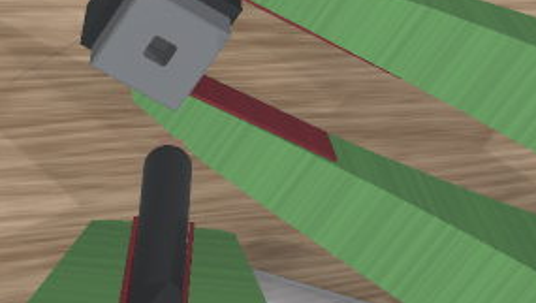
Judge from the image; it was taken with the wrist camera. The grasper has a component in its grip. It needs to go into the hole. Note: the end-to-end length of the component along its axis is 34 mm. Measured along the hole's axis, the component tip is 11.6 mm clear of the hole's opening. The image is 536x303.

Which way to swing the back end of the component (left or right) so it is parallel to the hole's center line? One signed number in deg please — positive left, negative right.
-2.1
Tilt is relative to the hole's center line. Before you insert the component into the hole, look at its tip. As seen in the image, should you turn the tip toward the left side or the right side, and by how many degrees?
The left side, 2.1 degrees
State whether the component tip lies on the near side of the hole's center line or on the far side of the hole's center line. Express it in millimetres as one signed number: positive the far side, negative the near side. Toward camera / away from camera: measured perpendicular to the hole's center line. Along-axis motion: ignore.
9.5
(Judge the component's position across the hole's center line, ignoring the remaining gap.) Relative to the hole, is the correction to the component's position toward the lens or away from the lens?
Toward the lens
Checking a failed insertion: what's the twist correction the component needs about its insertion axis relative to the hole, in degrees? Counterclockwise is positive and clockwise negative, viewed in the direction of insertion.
-18.4°
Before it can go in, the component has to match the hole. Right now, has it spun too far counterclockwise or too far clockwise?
counterclockwise
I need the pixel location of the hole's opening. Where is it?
[160, 51]
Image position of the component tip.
[169, 147]
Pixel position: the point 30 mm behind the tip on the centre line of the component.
[158, 281]
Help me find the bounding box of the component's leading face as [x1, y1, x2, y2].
[154, 134, 184, 160]
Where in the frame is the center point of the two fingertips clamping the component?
[162, 246]
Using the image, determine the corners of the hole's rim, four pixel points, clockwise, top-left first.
[155, 34], [178, 47], [164, 67], [141, 55]
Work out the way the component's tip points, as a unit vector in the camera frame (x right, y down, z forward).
[0.01, -0.29, 0.96]
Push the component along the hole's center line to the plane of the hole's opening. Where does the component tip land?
[170, 106]
